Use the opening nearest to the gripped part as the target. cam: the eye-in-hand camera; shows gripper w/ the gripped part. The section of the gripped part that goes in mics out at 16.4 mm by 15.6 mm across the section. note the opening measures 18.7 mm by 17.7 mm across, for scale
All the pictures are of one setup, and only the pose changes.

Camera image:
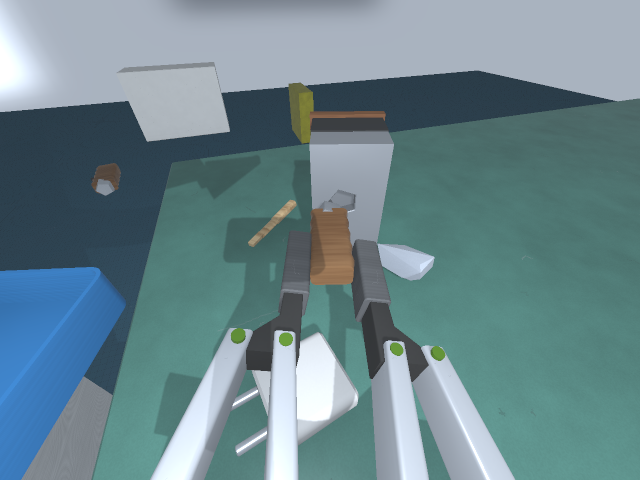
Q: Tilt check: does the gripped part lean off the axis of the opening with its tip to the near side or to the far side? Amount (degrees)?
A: 1.5 deg to the far side
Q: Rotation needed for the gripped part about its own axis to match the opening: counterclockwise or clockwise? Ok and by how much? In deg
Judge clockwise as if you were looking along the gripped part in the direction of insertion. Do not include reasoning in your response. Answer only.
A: 0.7 deg clockwise
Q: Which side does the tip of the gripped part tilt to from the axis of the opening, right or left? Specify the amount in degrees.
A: 1.6 deg left
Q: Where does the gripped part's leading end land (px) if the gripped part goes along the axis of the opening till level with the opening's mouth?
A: (328, 203)
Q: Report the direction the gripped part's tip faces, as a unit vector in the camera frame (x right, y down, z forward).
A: [0.00, -0.64, 0.77]

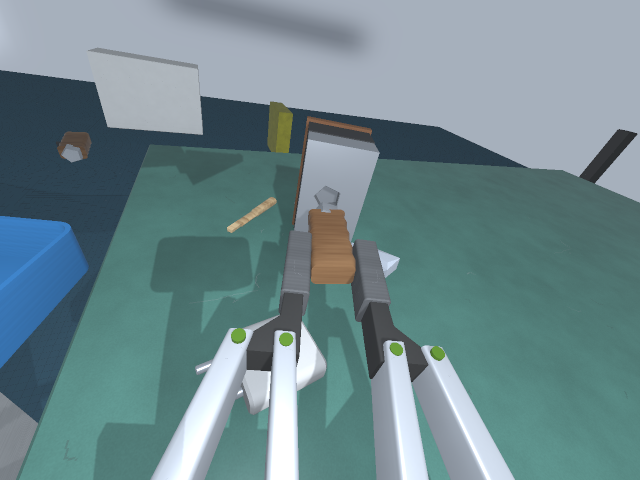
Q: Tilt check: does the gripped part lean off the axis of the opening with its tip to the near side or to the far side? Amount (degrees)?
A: 1.9 deg to the near side
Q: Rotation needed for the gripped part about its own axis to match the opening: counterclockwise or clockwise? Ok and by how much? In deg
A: 6.8 deg clockwise
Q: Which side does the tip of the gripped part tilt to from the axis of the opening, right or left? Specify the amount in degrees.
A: 2.1 deg left
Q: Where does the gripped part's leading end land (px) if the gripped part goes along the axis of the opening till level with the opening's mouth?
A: (324, 192)
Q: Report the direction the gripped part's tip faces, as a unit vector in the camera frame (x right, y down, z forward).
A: [-0.05, -0.62, 0.78]

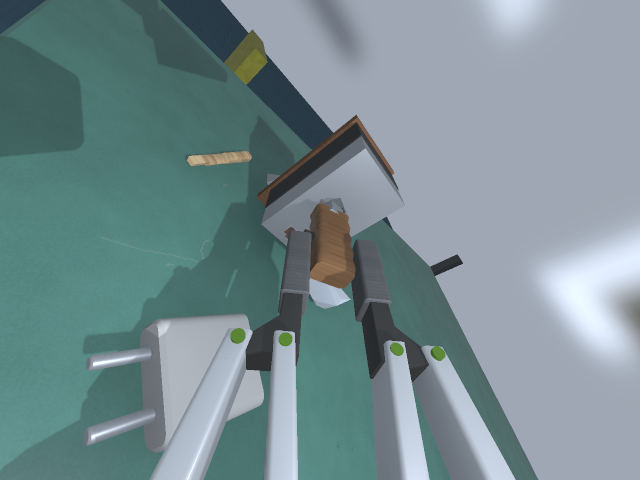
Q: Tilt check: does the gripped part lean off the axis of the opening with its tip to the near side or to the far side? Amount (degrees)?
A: 0.3 deg to the near side
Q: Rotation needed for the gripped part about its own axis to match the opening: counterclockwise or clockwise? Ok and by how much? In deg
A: 23.5 deg clockwise
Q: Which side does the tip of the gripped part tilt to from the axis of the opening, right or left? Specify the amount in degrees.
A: 0.3 deg right
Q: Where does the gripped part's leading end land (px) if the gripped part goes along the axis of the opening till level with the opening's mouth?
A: (329, 208)
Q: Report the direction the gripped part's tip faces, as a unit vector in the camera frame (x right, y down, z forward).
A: [0.01, -0.65, 0.76]

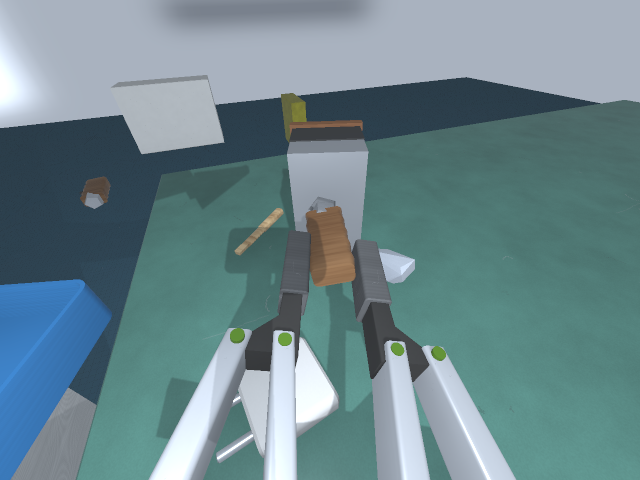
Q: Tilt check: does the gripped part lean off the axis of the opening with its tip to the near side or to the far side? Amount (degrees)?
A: 0.1 deg to the far side
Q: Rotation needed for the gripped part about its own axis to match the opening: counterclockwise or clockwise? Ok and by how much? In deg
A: 7.8 deg clockwise
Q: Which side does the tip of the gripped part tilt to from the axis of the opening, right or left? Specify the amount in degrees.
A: 4.5 deg left
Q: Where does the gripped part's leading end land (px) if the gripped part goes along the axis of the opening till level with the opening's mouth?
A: (323, 202)
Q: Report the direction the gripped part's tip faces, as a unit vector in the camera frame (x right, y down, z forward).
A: [-0.08, -0.64, 0.77]

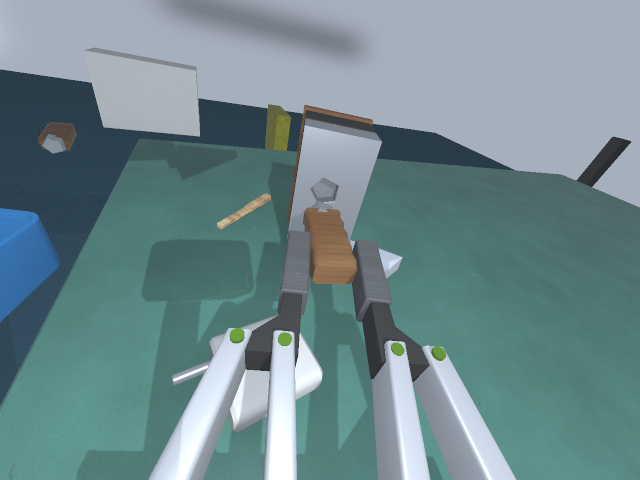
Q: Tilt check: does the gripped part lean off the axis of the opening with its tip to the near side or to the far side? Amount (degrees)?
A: 3.9 deg to the near side
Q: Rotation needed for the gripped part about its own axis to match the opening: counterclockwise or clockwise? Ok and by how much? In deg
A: 1.7 deg clockwise
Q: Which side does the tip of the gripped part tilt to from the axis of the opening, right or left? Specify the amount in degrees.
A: 6.3 deg left
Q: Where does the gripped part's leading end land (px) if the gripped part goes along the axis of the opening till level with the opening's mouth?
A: (319, 198)
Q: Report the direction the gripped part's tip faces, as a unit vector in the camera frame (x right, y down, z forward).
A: [-0.13, -0.63, 0.77]
